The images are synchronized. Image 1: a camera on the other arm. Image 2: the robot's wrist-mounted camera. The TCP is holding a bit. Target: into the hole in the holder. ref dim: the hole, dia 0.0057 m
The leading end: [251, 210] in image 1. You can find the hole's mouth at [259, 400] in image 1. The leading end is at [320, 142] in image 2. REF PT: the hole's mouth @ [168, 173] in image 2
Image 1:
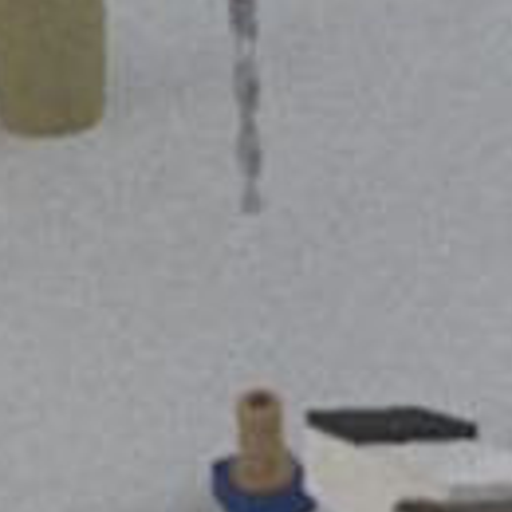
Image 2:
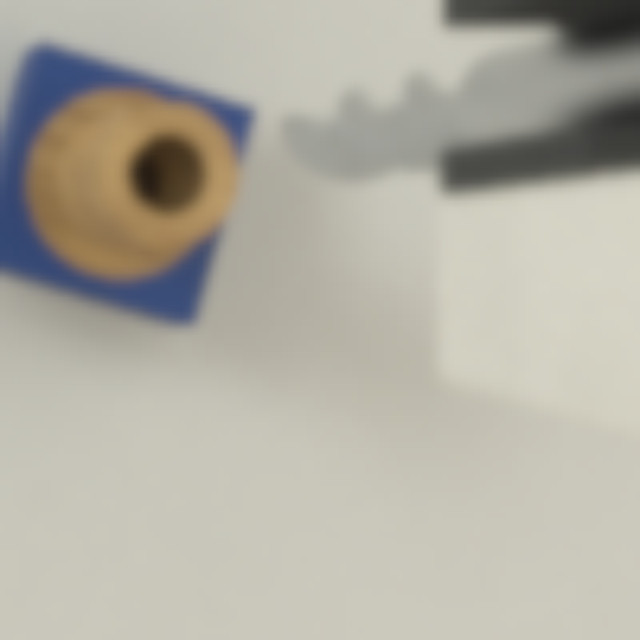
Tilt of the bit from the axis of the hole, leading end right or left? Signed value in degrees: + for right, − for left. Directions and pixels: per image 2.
0
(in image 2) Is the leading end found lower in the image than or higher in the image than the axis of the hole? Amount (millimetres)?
0 mm
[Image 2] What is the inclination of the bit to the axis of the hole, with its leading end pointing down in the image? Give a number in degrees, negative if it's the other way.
0
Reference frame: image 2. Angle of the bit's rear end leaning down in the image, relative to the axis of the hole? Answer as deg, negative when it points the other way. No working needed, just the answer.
0
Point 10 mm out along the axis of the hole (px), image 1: [257, 361]
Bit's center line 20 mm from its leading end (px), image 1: [247, 114]
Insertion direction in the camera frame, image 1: [0.00, 0.87, 0.50]
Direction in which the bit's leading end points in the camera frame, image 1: [0.00, 0.87, 0.50]
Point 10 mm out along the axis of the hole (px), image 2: [197, 167]
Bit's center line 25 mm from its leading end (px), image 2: [439, 117]
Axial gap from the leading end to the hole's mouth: 45 mm
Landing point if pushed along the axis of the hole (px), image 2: [166, 173]
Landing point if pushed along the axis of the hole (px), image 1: [259, 400]
